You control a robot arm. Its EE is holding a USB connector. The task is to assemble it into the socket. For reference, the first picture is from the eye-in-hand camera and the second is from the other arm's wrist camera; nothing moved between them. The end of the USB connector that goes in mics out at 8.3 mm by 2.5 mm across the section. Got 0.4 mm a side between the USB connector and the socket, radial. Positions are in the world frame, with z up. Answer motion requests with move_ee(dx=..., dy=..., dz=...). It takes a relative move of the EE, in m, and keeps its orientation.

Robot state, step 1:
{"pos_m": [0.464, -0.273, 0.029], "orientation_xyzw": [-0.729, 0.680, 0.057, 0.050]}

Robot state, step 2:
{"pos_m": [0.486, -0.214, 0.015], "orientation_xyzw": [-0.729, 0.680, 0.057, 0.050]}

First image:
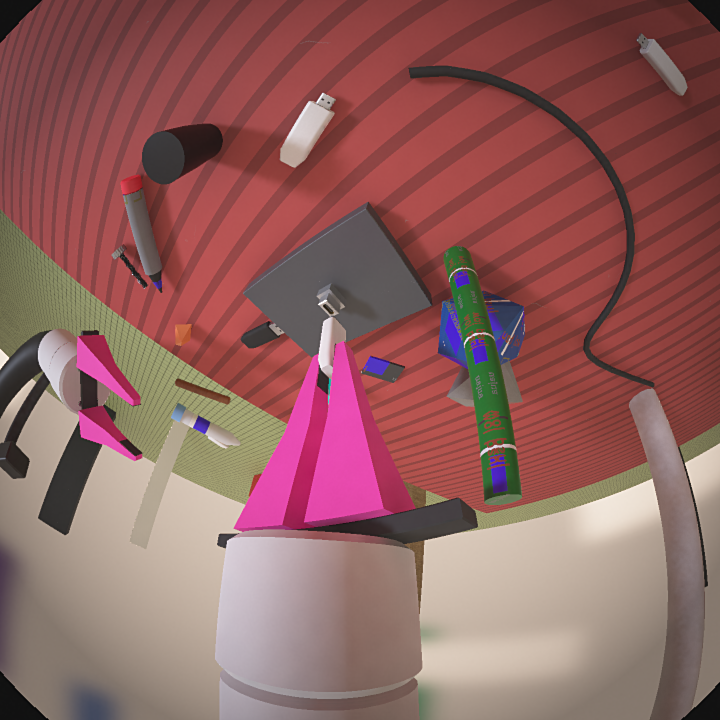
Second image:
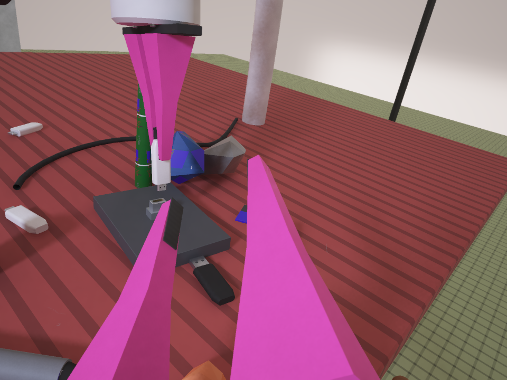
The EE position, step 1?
[0.464, -0.273, 0.029]
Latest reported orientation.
[-0.729, 0.680, 0.057, 0.050]
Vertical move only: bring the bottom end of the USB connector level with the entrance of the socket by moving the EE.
move_ee(dx=0.000, dy=0.000, dz=-0.007)
